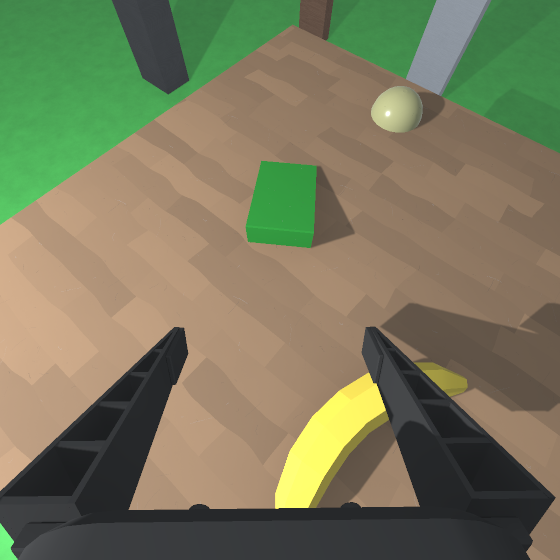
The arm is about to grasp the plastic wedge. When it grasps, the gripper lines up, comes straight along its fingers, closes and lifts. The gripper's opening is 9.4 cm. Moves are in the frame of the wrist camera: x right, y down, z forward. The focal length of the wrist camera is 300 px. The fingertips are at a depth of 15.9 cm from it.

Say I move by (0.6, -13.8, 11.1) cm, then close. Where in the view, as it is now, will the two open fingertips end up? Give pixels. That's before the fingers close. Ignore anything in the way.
(231, 161) and (335, 162)

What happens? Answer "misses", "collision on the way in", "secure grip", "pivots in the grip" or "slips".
misses

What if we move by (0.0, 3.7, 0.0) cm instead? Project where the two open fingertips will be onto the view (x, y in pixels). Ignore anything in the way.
(186, 411) and (363, 410)

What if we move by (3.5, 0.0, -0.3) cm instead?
(252, 341) and (432, 341)

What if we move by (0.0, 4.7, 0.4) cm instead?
(188, 426) and (361, 425)

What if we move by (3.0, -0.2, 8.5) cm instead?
(256, 317) and (371, 317)

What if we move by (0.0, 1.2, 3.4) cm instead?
(203, 347) and (348, 347)

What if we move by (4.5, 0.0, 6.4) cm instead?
(273, 323) and (399, 322)

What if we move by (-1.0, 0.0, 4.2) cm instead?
(191, 327) and (331, 327)
